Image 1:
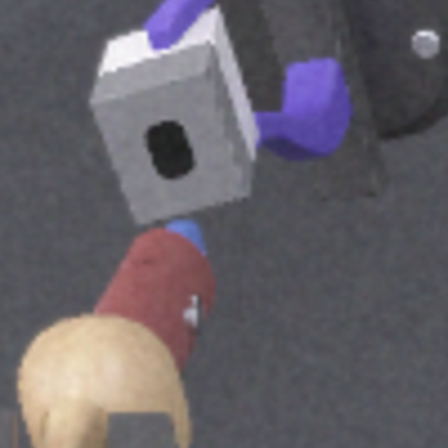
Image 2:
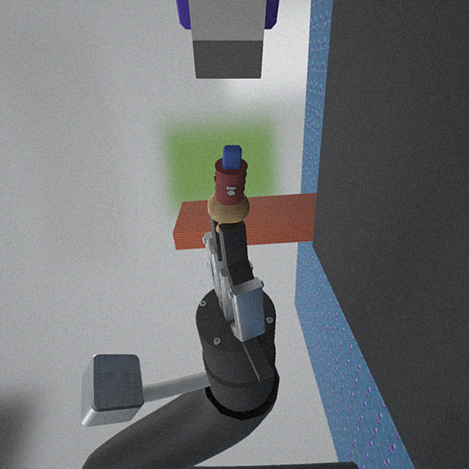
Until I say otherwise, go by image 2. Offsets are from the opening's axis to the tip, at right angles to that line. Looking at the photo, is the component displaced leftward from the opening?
No
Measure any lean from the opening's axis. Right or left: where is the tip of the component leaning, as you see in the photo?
right
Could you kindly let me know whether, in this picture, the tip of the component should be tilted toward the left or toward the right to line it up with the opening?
The tip should be tilted toward the left.
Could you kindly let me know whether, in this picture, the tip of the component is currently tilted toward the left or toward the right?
The tip is tilted toward the right.
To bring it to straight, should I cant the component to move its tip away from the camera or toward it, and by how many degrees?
Tip away from the camera, 8.3°
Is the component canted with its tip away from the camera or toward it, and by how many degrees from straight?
Tip toward the camera, 8.3°
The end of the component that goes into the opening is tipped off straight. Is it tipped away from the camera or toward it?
toward
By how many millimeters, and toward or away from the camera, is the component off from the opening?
5 mm toward the camera.
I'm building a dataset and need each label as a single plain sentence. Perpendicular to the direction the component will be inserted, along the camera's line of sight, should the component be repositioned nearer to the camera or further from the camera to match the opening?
It should be repositioned further from the camera.
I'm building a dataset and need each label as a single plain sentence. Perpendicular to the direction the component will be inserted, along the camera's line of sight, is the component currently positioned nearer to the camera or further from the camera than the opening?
It is positioned nearer to the camera.
